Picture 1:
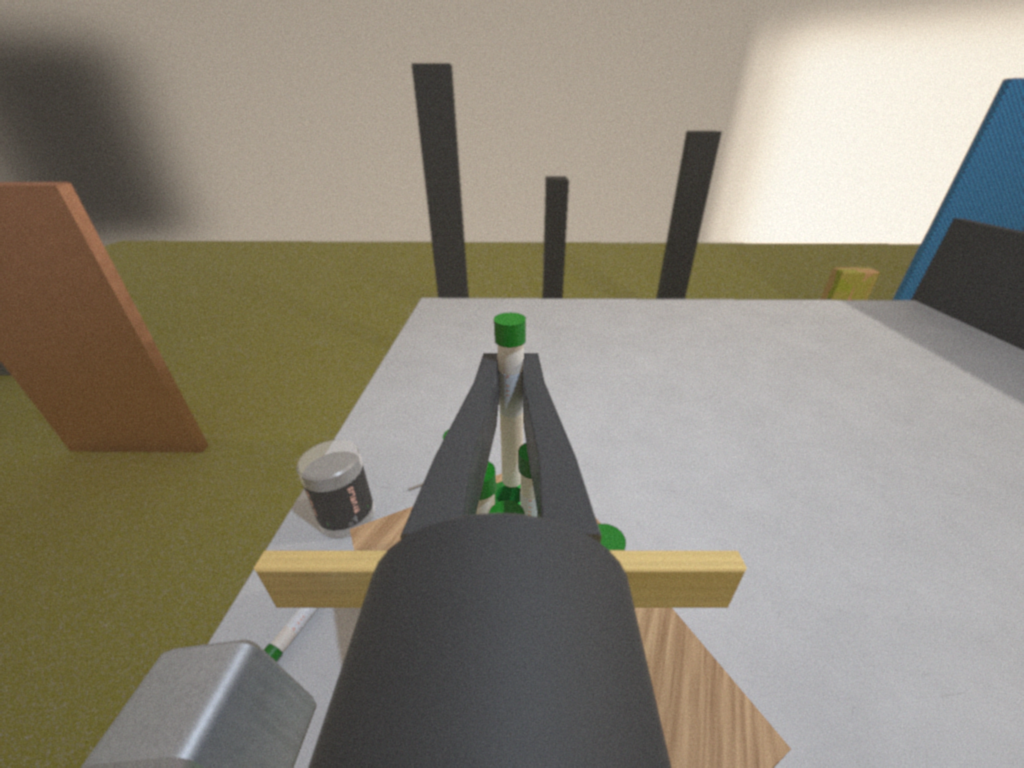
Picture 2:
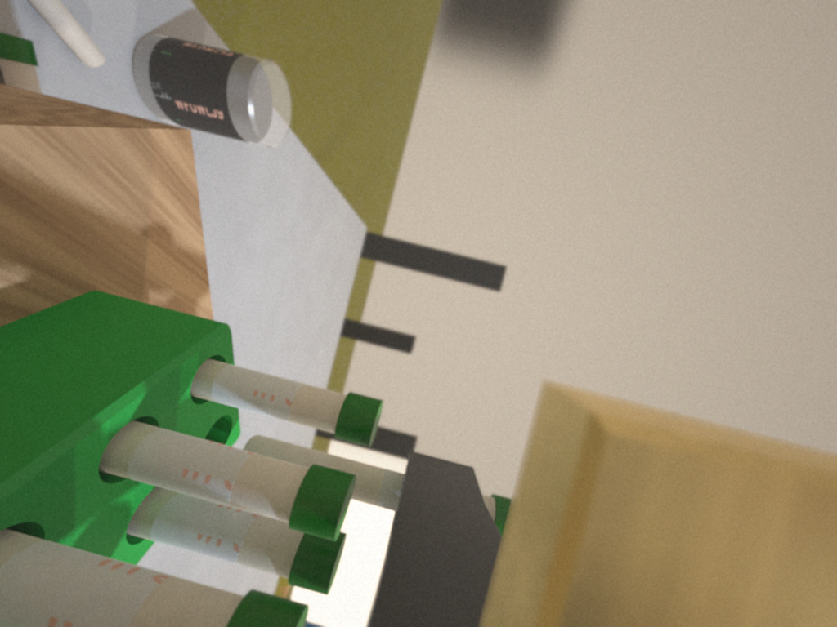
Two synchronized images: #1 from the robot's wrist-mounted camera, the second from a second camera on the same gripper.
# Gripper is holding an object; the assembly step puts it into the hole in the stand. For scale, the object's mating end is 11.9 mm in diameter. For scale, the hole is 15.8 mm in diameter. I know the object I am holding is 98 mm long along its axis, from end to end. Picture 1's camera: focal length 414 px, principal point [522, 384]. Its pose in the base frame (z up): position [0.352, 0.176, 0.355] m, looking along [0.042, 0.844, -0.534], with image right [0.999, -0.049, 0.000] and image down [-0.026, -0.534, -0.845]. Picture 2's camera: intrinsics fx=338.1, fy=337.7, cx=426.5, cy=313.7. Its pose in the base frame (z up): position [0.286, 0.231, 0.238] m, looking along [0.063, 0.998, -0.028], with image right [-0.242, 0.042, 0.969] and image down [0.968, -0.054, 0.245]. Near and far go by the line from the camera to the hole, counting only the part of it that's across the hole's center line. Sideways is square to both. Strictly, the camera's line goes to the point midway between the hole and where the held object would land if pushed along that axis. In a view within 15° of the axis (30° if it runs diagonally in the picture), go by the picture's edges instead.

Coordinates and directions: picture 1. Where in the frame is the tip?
[512, 480]

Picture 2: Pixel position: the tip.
[248, 451]

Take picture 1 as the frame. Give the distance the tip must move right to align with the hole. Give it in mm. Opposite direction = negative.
-2

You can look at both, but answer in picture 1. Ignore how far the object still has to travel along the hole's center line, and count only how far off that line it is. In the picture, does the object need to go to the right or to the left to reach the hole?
It needs to go to the left.

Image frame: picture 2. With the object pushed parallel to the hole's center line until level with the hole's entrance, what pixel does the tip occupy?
[216, 442]

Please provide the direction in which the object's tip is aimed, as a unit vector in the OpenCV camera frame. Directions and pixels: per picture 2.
[-0.97, -0.25, 0.03]

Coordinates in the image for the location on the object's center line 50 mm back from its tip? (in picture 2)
[386, 488]

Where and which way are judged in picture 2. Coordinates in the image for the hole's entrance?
[217, 437]

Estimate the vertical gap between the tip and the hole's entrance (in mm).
12 mm

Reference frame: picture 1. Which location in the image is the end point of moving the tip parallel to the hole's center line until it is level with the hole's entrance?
[512, 494]

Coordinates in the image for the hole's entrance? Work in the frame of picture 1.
[509, 494]

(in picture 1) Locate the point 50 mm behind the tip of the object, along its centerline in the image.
[511, 407]

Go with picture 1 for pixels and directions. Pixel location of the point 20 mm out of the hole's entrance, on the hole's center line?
[508, 469]

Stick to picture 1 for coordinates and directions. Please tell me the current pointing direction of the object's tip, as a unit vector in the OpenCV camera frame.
[0.00, 0.84, 0.54]

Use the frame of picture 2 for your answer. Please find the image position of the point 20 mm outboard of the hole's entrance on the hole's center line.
[272, 452]

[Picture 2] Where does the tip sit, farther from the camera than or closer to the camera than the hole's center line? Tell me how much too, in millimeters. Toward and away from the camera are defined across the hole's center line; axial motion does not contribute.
Farther, 1 mm
